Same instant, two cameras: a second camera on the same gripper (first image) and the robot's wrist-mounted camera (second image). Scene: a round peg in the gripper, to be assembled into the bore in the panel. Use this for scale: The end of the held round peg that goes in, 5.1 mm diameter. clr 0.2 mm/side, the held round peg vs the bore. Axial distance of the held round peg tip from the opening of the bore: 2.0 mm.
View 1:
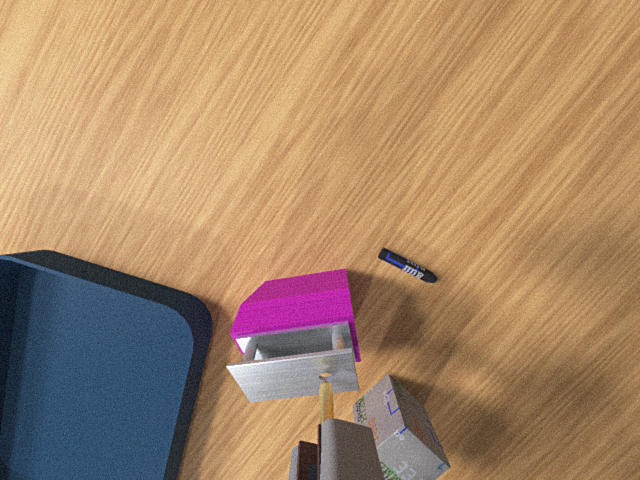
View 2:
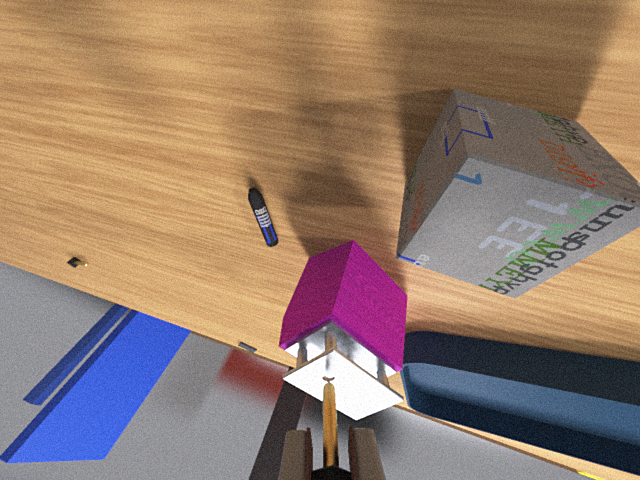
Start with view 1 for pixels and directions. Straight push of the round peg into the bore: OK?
Yes. It's lined up and straight, so slide it straight in.
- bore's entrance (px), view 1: x=325, y=377
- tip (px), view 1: x=326, y=382
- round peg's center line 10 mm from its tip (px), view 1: x=326, y=409
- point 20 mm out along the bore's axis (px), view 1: x=327, y=436
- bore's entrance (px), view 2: x=328, y=378
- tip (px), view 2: x=328, y=382
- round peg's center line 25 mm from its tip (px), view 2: x=331, y=465
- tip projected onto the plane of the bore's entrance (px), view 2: x=328, y=377
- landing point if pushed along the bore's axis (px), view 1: x=325, y=377
